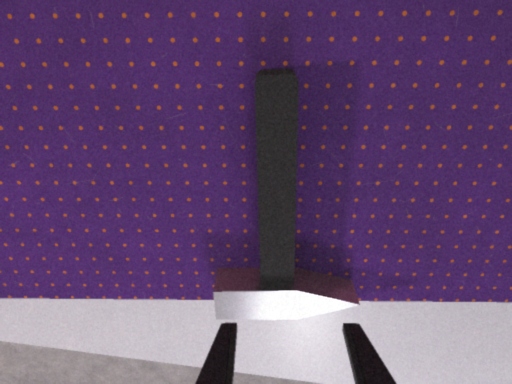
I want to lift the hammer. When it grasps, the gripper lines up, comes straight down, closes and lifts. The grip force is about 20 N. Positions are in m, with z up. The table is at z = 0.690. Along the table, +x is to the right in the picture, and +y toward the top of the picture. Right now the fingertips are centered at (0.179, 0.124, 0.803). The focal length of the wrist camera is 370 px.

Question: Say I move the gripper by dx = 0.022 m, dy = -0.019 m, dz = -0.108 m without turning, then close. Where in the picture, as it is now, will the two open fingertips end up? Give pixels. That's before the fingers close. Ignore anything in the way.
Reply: (279, 227) and (342, 226)

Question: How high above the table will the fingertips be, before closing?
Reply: 0.005 m

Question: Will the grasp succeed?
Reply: No
